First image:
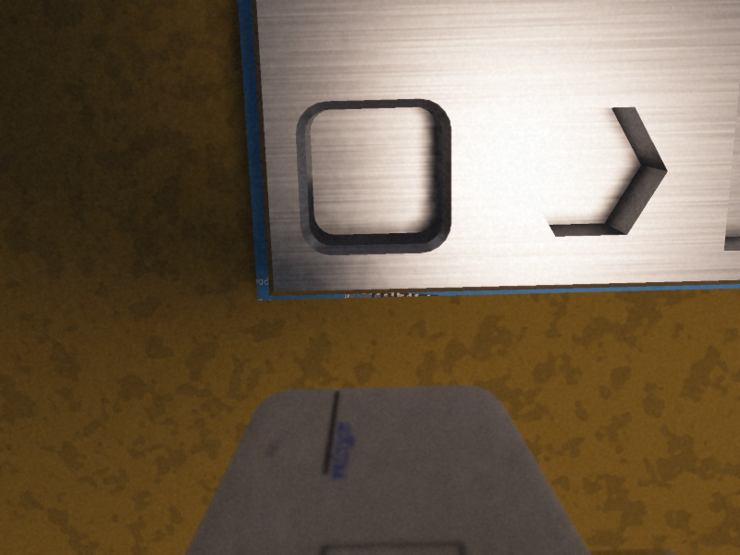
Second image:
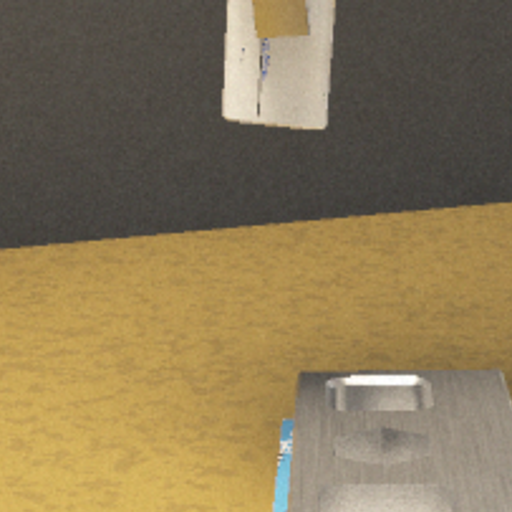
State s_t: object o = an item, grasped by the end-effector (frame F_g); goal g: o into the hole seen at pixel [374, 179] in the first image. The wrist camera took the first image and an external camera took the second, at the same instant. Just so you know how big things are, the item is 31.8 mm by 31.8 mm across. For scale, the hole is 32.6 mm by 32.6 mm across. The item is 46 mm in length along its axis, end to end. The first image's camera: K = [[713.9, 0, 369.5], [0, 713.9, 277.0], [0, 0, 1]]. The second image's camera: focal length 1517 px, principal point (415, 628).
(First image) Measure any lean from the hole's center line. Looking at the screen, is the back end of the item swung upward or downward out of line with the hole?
upward

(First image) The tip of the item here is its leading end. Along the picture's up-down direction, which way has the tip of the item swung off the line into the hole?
Downward

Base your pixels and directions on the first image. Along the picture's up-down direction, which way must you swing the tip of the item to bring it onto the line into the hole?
Upward

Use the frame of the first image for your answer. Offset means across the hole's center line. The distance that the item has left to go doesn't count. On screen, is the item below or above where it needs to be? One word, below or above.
below

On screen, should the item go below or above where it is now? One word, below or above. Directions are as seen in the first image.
above
